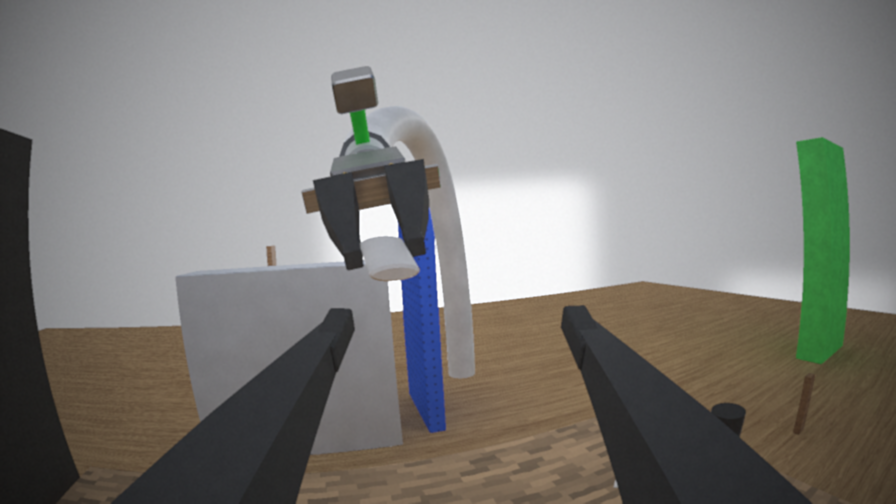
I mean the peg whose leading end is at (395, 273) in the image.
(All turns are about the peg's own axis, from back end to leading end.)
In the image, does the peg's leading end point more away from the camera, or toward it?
toward
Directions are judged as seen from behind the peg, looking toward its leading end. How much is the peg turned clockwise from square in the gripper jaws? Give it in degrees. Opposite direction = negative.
-10
